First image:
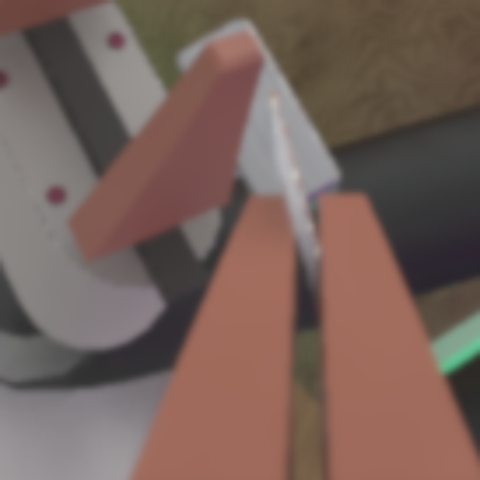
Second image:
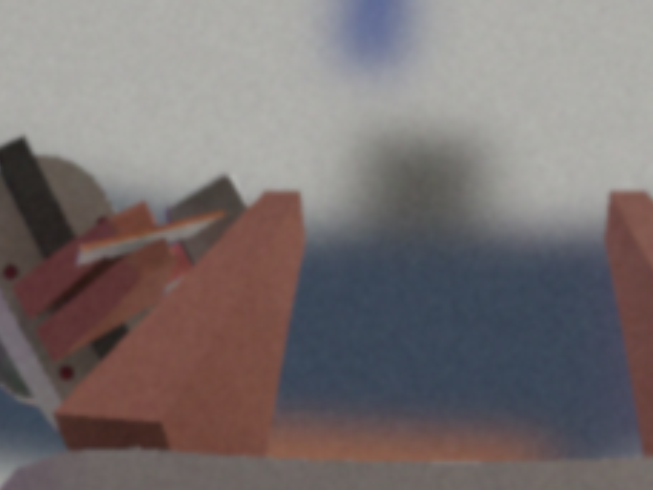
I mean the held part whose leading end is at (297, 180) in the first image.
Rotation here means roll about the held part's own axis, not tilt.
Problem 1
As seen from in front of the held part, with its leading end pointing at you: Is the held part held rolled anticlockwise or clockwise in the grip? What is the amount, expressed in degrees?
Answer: clockwise, 14°

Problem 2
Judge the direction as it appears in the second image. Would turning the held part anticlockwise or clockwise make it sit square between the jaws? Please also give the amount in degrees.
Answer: anticlockwise, 14°

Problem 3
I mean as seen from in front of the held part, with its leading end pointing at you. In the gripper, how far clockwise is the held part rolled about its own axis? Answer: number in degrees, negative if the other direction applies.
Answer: 14

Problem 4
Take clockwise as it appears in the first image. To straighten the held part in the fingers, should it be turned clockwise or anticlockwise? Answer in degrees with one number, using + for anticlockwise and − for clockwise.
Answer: -14
